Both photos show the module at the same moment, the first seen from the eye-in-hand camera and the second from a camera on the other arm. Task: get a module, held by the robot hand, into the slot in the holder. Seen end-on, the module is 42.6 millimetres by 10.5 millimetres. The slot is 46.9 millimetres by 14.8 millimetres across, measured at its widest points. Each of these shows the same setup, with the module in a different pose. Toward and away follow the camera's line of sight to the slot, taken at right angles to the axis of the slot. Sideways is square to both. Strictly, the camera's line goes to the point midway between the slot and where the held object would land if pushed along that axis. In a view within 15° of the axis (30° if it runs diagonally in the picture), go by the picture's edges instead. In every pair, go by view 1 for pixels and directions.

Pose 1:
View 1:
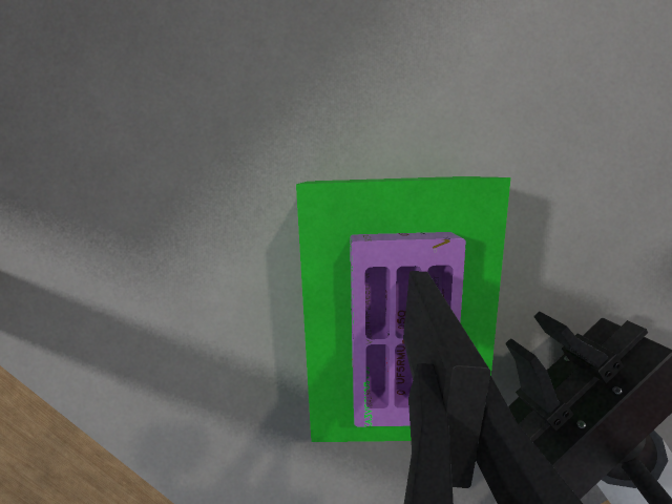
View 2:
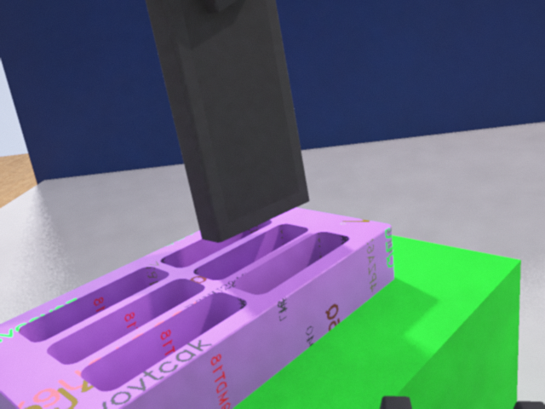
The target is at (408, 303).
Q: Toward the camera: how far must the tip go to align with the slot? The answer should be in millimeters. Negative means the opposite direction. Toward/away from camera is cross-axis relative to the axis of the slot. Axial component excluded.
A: -1.3
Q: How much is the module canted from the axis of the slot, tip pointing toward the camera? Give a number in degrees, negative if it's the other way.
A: -2
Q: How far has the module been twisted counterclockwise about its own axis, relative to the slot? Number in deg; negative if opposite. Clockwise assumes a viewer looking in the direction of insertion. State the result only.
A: -4
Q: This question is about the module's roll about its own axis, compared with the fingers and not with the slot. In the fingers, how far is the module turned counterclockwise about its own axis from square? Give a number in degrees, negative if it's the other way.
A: 0

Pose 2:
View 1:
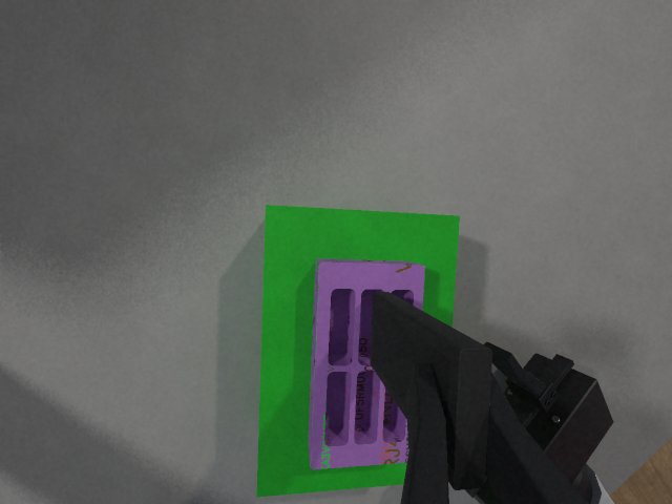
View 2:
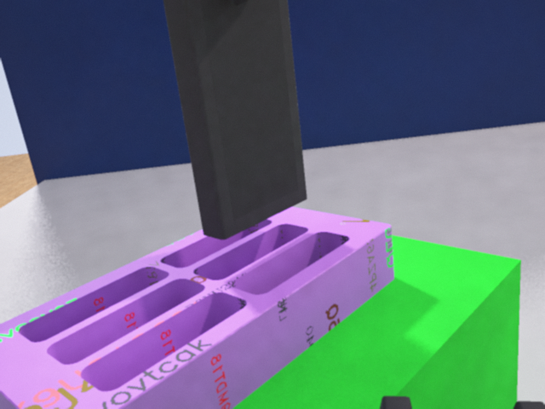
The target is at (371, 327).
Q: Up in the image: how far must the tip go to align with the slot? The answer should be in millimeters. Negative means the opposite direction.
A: -2.7
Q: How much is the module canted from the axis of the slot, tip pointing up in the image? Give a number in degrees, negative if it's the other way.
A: -1
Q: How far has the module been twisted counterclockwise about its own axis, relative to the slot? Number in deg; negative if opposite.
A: 1
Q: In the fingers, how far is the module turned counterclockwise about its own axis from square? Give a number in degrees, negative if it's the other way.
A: 0

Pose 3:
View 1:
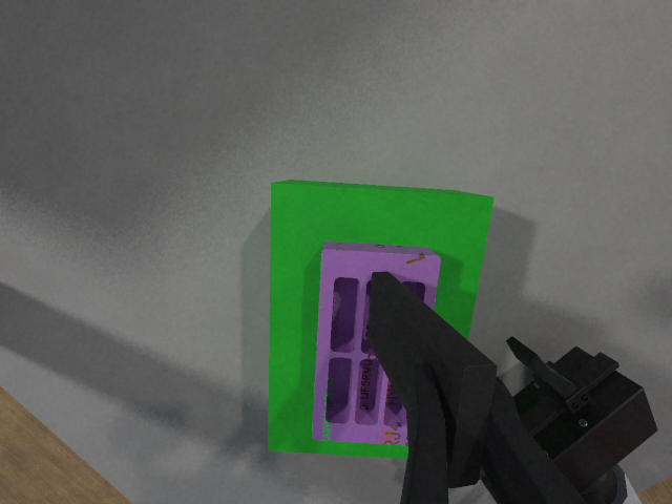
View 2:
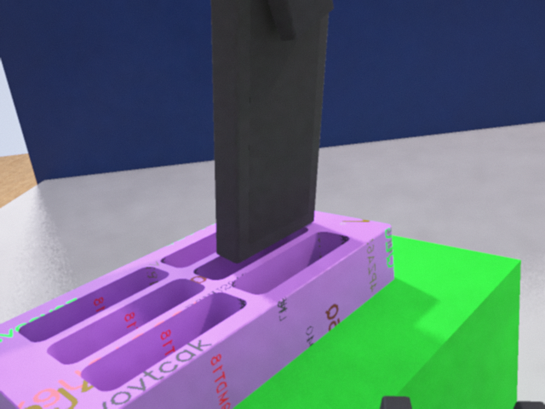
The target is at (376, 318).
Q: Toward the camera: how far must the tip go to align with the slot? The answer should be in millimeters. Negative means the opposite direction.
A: -7.0
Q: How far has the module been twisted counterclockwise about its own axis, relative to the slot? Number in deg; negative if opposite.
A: 2
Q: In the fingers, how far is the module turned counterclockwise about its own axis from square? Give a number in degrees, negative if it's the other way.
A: 0
